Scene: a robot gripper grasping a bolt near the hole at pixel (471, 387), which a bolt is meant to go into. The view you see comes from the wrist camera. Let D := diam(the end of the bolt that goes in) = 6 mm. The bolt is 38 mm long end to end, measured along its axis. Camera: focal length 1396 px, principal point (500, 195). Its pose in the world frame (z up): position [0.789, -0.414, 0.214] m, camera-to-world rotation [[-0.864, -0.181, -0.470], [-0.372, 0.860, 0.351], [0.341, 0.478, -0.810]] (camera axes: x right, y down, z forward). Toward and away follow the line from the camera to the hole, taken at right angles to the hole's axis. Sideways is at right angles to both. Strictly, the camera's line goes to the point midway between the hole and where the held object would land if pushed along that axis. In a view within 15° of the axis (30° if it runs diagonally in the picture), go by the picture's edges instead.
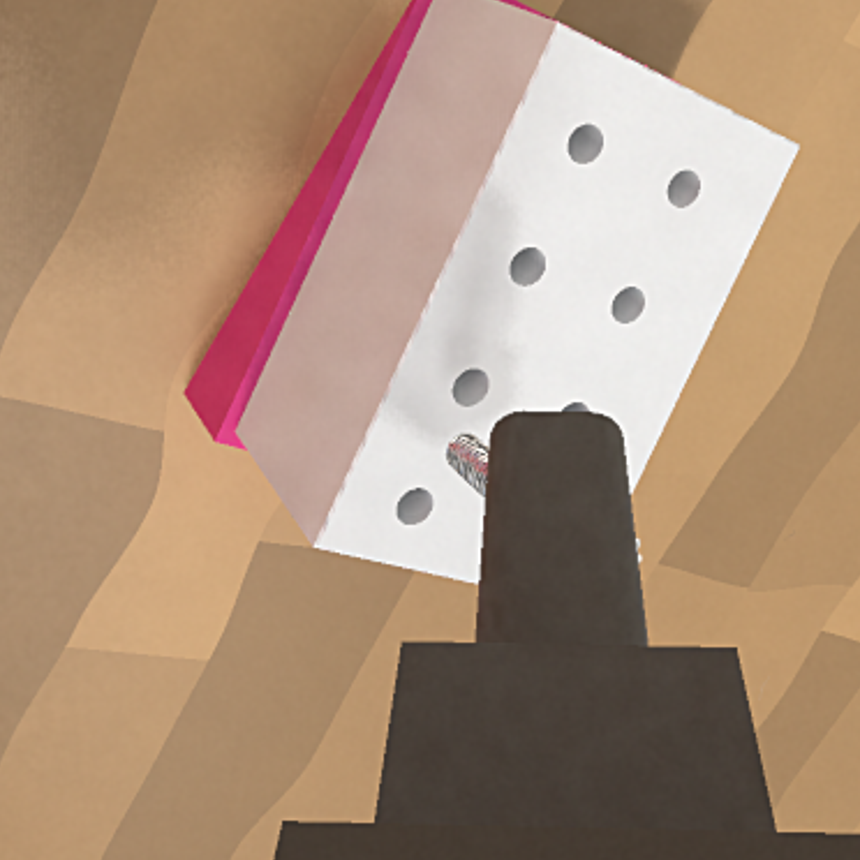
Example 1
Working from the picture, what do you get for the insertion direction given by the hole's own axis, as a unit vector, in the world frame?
[0.04, 0.22, -0.97]
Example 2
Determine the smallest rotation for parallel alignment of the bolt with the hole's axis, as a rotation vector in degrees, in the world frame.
[-3, -1, 0]
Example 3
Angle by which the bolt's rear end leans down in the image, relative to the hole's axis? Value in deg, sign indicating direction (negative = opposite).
-2
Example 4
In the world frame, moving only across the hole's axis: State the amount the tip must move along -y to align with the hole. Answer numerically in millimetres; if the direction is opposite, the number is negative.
7
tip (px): (462, 450)
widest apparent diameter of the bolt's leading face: 40 px
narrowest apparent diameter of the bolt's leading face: 32 px
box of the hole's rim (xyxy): [452, 368, 489, 406]
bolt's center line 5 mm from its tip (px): (477, 463)
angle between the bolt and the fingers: 28°
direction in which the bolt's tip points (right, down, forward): [-0.45, -0.22, 0.87]
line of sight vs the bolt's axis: 35°
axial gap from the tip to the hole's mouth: 7 mm
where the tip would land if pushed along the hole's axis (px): (441, 429)
